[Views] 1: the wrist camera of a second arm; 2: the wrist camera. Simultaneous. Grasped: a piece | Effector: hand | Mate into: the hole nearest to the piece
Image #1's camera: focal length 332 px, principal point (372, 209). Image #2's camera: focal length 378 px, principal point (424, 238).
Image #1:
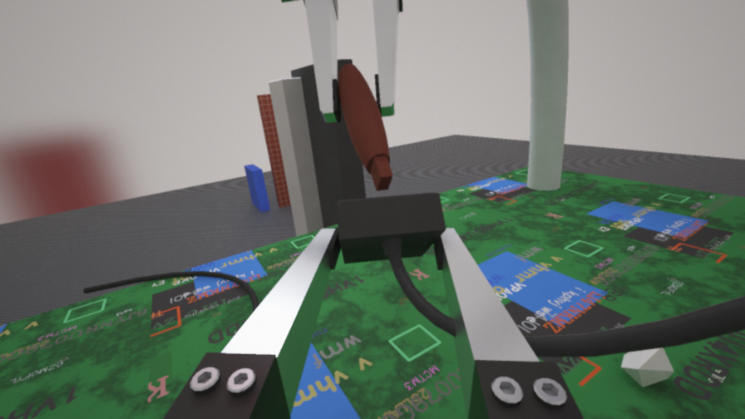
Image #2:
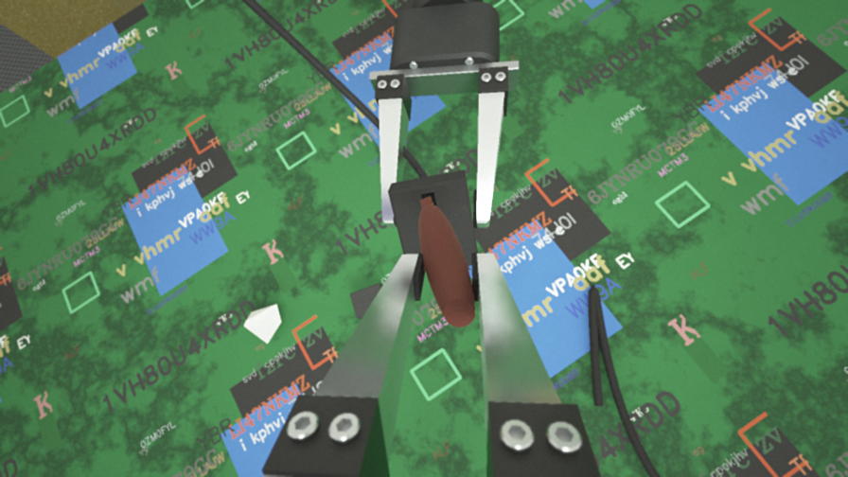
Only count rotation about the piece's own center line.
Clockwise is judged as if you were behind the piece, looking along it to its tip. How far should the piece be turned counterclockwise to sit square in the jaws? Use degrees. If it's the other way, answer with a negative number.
-16
